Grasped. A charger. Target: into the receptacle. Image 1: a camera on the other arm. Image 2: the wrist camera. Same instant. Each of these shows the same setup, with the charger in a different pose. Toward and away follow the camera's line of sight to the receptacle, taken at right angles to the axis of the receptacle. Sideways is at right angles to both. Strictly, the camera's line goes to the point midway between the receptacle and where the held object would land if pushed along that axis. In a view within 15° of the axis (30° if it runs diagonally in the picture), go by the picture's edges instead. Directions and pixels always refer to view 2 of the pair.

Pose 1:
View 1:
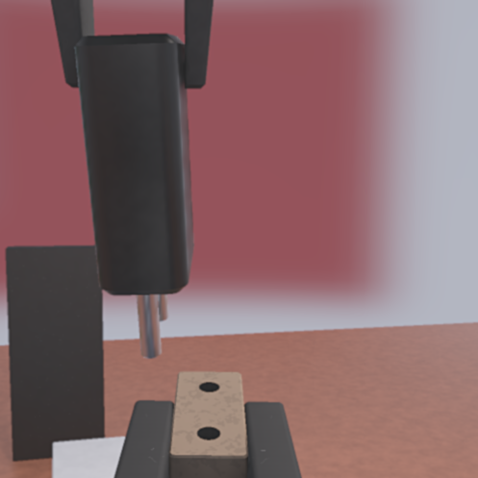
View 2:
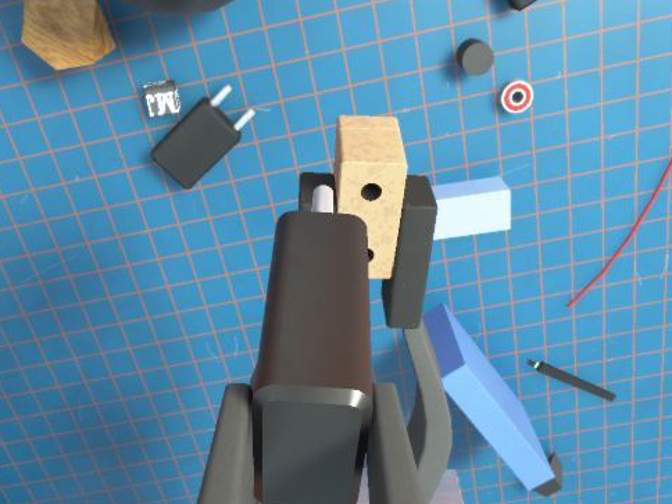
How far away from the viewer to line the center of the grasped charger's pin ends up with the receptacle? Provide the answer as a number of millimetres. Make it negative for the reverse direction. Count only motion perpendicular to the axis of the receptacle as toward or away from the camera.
10

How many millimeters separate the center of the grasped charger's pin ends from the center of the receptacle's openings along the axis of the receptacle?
14 mm

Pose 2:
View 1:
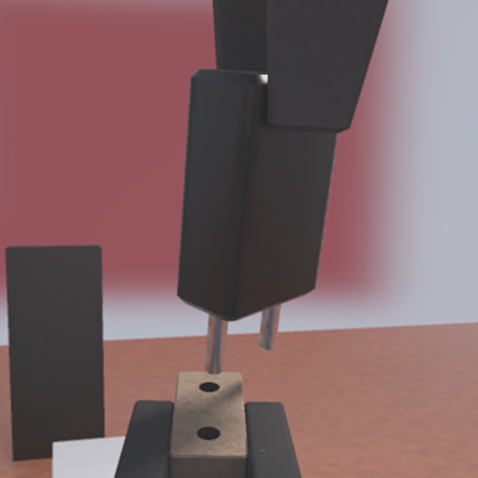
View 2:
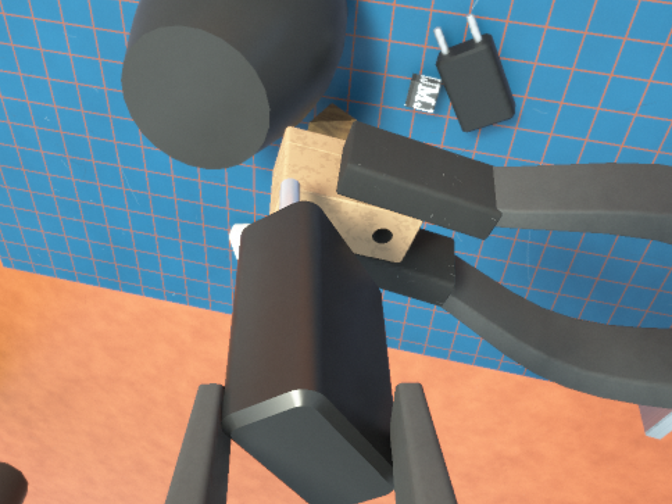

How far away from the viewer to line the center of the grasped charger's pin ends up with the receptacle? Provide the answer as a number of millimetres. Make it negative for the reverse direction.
10

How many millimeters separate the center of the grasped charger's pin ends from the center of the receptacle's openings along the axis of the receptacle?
7 mm

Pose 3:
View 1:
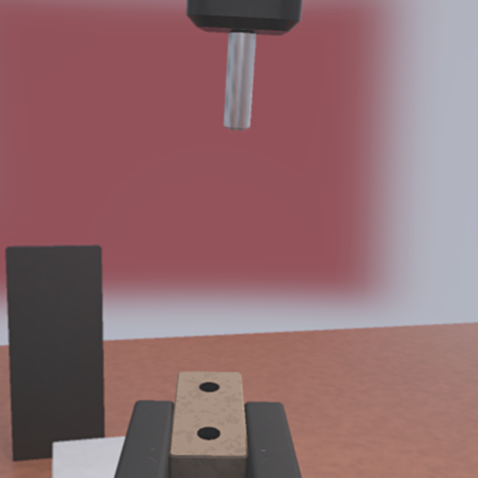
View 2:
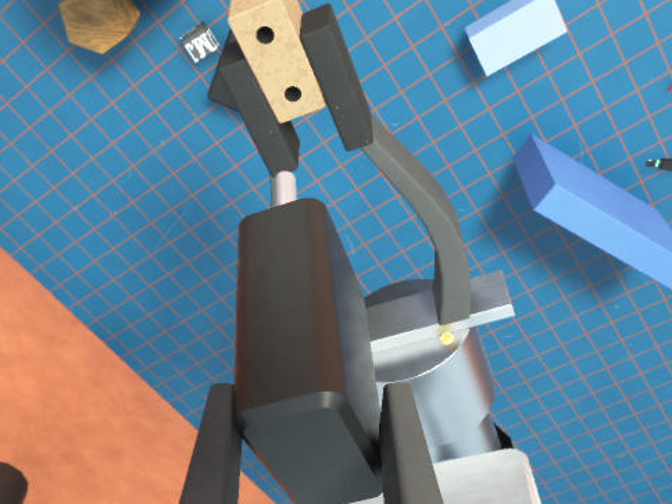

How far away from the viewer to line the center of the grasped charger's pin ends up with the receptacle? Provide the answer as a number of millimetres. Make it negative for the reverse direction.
-1

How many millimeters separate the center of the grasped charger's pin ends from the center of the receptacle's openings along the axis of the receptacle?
62 mm

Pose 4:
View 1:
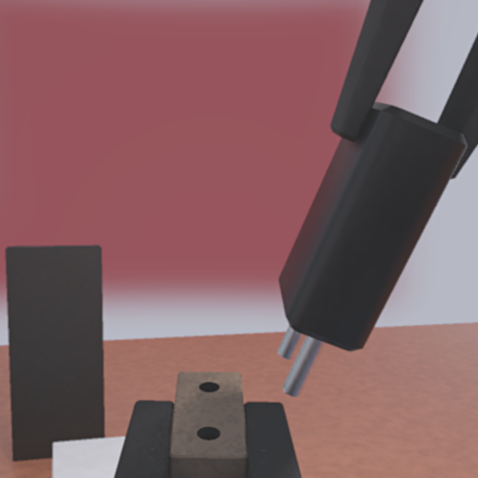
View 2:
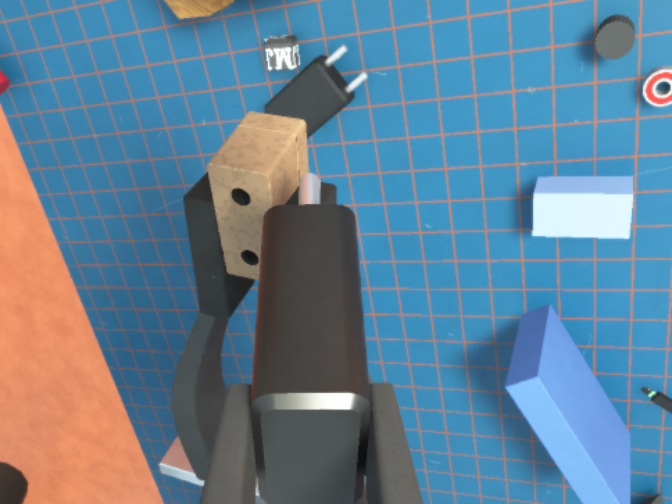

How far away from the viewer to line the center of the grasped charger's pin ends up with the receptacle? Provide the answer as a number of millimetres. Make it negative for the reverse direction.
18

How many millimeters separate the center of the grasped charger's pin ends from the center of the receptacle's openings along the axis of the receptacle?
3 mm

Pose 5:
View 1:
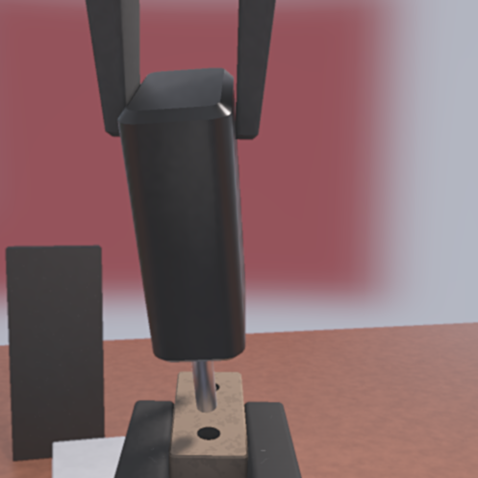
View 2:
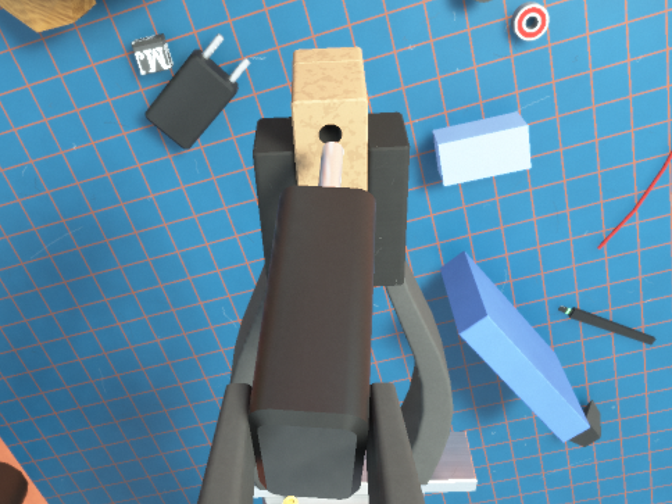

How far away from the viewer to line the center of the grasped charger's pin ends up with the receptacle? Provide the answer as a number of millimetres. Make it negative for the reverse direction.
2

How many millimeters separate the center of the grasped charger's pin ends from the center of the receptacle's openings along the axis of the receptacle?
6 mm
